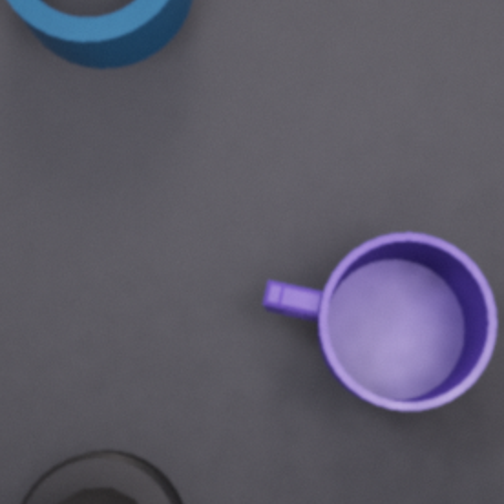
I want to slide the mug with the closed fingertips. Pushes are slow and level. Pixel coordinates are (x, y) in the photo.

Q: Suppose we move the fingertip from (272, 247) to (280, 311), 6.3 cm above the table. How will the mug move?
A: It slides, and turns counterclockwise by about 15° (seen from above).
